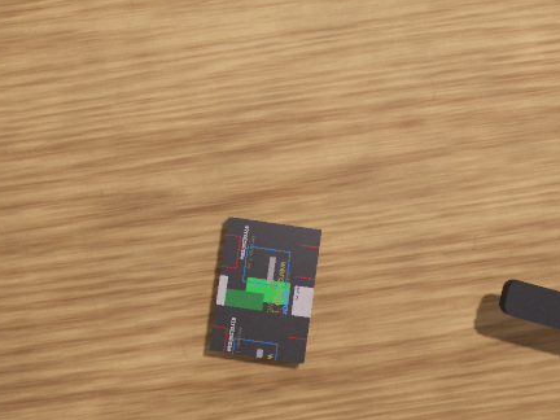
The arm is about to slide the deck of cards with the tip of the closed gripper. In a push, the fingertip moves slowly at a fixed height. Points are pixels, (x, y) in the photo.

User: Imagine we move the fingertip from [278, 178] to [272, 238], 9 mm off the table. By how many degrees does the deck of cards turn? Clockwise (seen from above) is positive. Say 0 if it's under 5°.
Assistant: 0
